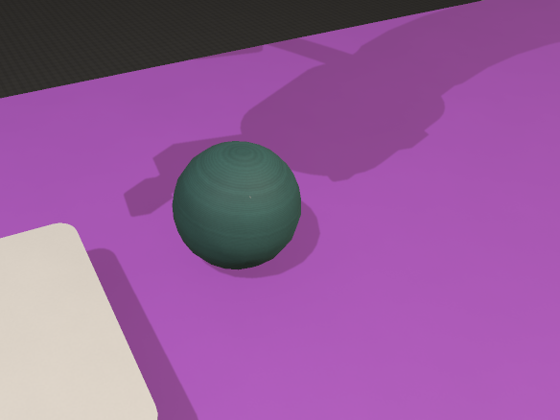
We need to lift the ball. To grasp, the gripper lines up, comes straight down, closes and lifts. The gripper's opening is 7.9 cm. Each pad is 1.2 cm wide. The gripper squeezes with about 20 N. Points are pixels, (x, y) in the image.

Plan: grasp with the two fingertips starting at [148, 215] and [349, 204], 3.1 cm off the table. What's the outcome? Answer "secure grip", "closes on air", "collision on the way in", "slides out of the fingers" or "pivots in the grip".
secure grip
